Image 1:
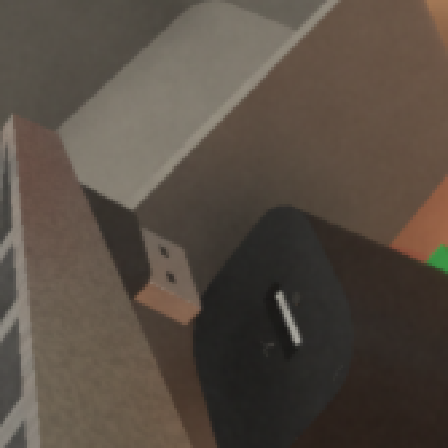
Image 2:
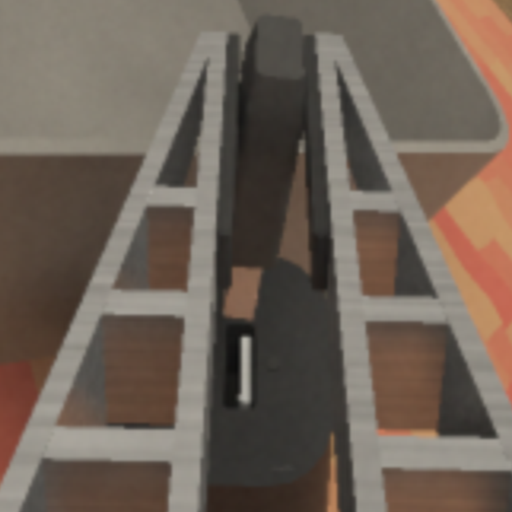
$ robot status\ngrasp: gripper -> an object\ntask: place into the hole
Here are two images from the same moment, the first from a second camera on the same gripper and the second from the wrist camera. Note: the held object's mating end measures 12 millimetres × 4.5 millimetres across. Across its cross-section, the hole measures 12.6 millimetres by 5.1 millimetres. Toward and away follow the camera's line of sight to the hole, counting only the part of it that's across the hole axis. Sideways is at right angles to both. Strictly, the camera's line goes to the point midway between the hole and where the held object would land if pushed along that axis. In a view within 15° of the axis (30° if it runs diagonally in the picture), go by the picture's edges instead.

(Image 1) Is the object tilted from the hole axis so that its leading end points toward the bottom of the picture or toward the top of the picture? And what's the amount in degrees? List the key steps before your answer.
Leading end at (185, 285)
10 mm back along its center line: (139, 262)
If it were straight, that would be at (136, 266)
The difference has a component of 4.9 px toward the top of the picture
At about 6.45 px/mm, that's 4.9 / 6.45 = 0.8 mm
Its back end leans asin(0.8 / 10) = 5° that way, so its leading end points toward the bottom of the picture
So: Down, 5°
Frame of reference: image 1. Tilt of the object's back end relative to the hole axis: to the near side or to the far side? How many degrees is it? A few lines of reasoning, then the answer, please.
If it were straight, the object would be seen about 58° from end-on
It's seen about 53° from end-on
Its back end leans 58 - 53 = 5° to the near side, so its leading end points to the far side
So: Near side, 5°
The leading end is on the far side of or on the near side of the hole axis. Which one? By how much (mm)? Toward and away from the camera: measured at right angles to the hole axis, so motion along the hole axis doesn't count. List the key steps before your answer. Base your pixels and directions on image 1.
Image 1: leading end at (185, 285), hole at (281, 319)
Image 2: leading end at (239, 278), hole at (240, 365)
Let g be the gap along the axis, d the offset away from image 1's camera, and s the offset downward in image 1
s ≈ 0.7 mm
In image 1 it looks 16.0 mm out along the axis: 0.79 g + 0.61 d = 16.0
In image 2 it looks -0.4 mm across the axis (right is positive): -0.66 d - 0.75 s = -0.4
Solving: g = 20.4 mm, d = -0.2 mm
So: Near side, 0.2 mm
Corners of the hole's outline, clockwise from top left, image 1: (276, 278), (303, 343), (287, 362), (261, 297)
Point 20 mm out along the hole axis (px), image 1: (187, 281)
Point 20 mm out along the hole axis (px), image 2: (241, 276)
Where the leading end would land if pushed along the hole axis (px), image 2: (237, 369)
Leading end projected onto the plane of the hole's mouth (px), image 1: (282, 324)
